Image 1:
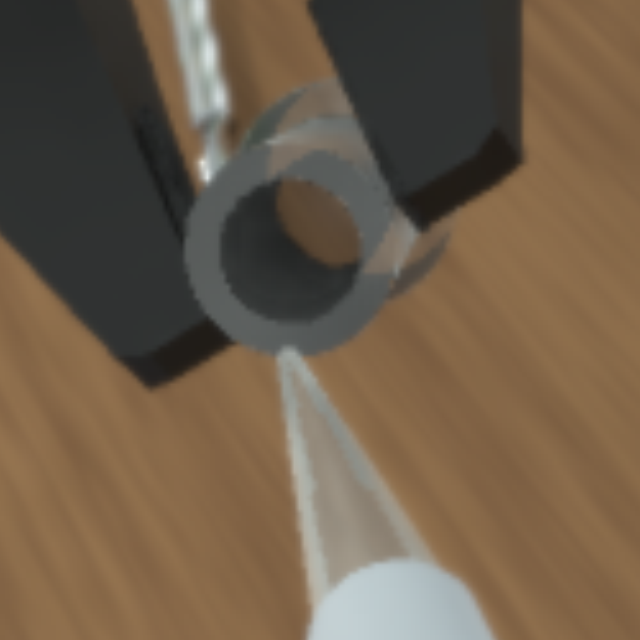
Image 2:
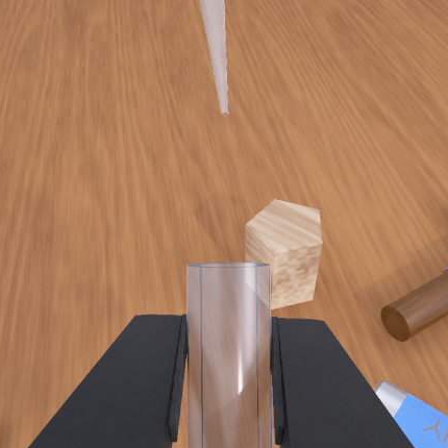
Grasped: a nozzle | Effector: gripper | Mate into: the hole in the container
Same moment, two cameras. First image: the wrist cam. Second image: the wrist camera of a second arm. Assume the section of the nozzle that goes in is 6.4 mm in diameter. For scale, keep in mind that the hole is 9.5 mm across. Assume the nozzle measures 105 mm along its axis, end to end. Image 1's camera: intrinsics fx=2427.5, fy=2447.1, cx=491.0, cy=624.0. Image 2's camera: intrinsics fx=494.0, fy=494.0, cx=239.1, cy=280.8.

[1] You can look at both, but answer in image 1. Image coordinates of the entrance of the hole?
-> (290, 251)
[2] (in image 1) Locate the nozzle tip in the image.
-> (288, 358)
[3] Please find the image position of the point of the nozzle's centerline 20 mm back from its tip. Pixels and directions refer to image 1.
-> (334, 480)
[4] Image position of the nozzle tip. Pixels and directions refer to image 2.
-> (224, 114)
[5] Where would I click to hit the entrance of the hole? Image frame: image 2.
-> (228, 265)
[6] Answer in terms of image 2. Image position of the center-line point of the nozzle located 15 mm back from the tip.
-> (217, 45)
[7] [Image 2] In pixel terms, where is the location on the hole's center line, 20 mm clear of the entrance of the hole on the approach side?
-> (227, 148)
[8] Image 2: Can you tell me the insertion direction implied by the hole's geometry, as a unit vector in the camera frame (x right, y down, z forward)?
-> [0.01, 1.00, -0.03]
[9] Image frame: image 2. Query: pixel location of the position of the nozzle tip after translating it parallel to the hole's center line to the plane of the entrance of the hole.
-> (226, 266)
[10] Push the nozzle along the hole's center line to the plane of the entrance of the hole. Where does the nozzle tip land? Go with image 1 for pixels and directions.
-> (327, 302)
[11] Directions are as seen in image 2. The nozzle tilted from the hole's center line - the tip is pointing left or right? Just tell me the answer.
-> right
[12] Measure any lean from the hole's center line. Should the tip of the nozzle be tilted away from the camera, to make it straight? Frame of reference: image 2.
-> Yes
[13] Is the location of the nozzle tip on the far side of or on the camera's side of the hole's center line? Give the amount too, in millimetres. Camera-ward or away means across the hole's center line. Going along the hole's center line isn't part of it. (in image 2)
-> 4.1 mm to the far side
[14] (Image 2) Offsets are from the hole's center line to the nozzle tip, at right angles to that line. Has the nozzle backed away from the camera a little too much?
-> Yes
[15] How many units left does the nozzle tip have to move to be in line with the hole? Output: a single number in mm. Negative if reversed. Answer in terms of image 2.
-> -0.3
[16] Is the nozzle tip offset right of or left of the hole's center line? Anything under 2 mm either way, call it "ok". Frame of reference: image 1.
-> right
